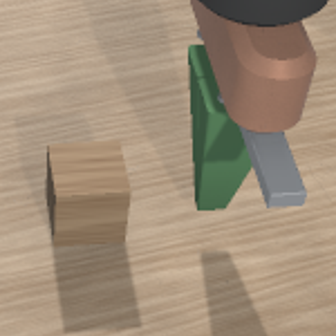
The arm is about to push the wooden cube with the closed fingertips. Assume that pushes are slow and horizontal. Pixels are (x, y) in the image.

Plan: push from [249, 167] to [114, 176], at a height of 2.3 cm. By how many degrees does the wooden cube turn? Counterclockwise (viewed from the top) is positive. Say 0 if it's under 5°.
0
